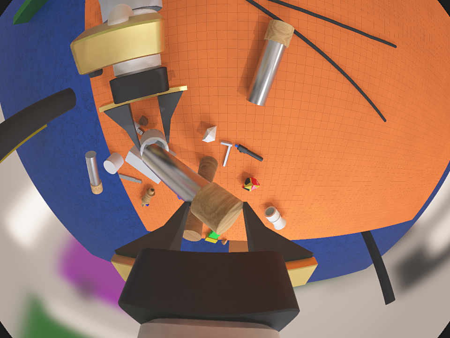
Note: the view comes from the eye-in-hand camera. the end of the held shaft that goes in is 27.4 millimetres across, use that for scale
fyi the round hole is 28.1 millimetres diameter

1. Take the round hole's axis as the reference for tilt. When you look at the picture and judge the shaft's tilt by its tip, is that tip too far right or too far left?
The tip is too far left.
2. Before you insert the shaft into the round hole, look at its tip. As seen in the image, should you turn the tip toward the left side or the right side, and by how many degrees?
The right side, 25.2 degrees
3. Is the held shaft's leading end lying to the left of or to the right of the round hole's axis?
left
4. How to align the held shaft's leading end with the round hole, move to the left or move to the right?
right
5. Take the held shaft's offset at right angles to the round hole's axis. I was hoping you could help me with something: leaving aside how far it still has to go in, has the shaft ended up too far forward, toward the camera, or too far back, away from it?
forward
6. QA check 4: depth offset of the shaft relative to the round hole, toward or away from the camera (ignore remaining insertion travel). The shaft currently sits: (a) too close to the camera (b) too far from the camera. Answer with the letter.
a
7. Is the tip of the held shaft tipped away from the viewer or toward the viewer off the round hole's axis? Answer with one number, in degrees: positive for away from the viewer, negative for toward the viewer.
-8.8
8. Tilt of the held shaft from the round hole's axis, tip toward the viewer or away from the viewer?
toward
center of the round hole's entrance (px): (154, 151)
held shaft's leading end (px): (152, 154)
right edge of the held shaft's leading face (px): (162, 150)
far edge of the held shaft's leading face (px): (153, 164)
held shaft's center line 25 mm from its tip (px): (163, 164)
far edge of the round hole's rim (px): (156, 161)
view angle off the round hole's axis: 22.9°
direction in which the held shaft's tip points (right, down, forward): [-0.76, -0.47, 0.45]
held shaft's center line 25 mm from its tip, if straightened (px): (153, 164)
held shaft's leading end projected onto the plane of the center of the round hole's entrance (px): (151, 149)
